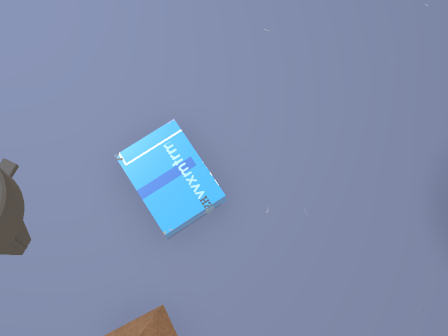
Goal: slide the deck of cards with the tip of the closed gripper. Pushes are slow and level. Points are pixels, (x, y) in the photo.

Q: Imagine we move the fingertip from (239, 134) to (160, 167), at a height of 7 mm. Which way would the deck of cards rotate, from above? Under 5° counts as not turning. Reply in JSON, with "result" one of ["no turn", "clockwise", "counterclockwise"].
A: {"result": "counterclockwise"}
